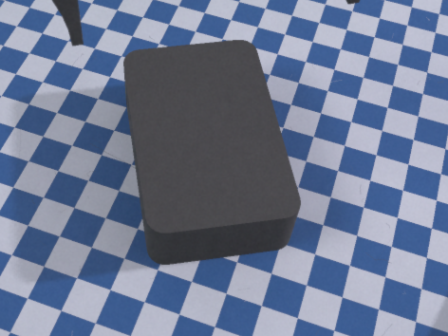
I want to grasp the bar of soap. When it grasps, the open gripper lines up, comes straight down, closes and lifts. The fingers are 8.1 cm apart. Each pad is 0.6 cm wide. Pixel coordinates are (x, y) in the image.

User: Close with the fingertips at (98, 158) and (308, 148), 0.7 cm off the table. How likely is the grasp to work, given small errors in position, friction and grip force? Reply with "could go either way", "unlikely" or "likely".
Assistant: likely
